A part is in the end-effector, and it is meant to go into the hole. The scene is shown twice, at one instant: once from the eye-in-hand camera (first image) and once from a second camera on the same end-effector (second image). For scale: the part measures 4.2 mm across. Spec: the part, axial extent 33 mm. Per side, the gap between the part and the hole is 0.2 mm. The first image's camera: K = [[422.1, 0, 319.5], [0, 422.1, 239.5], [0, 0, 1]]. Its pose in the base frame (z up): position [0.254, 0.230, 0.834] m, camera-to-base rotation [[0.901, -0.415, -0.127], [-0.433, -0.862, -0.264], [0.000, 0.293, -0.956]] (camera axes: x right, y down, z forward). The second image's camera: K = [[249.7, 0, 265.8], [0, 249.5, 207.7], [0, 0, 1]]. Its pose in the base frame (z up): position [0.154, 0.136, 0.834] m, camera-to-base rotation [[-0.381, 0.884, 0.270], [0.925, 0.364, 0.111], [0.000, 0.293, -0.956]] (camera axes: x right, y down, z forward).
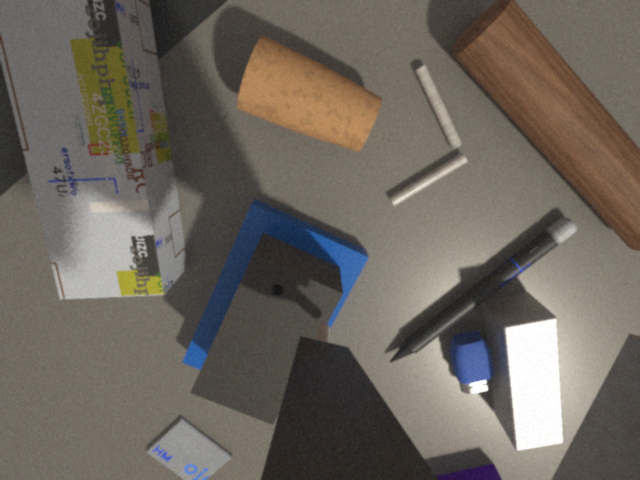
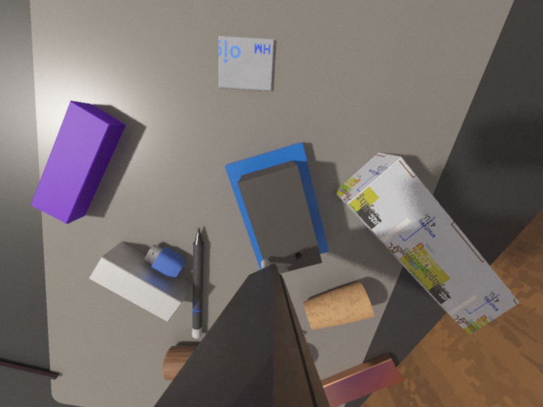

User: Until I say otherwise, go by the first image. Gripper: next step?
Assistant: Tilt the part's back end 4° to the right, pivoting on its tip. Shift the part 18 mm to the left and 11 mm toward the viewer. Then guide it straight in.
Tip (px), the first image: (323, 328)
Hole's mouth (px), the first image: (277, 290)
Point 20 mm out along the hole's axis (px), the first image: (270, 316)
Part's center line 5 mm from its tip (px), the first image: (323, 335)
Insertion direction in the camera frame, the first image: [0.00, -0.29, 0.96]
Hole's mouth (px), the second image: (298, 255)
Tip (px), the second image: (264, 262)
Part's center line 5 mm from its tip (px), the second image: (265, 266)
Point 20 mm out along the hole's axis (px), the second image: (303, 273)
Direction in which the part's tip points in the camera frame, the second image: [-0.04, -0.24, 0.97]
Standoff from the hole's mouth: 5 mm
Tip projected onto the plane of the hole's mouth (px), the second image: (264, 258)
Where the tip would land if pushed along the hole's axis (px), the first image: (323, 321)
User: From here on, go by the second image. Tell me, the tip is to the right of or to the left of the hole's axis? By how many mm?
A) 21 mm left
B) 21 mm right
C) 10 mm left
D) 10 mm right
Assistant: A
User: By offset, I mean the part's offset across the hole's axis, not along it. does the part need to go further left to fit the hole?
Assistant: no
